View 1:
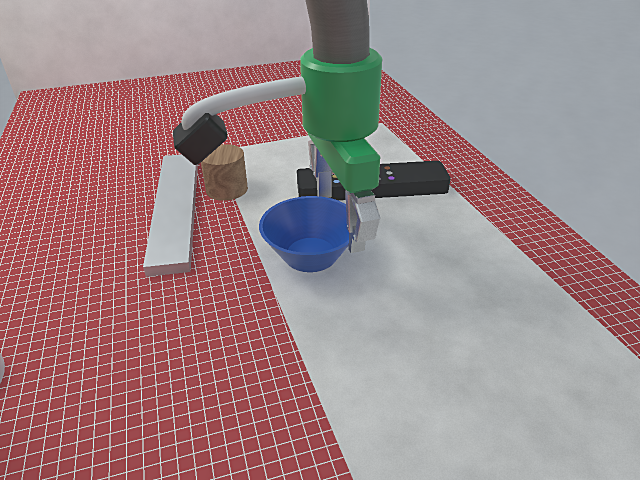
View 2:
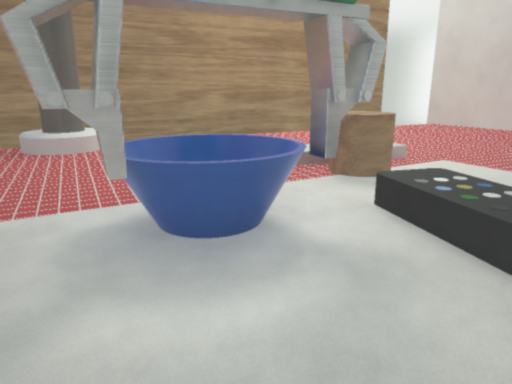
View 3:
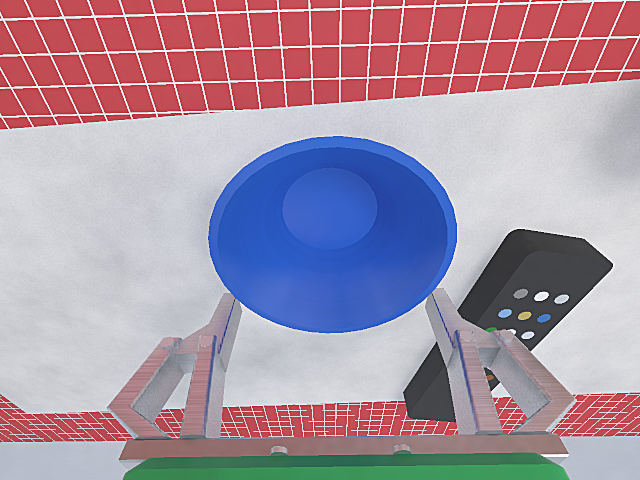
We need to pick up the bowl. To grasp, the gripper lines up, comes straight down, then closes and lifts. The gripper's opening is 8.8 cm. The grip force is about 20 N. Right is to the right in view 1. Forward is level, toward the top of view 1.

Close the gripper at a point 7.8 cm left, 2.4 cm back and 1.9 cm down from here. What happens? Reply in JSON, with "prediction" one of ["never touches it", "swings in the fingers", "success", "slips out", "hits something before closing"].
{"prediction": "slips out"}
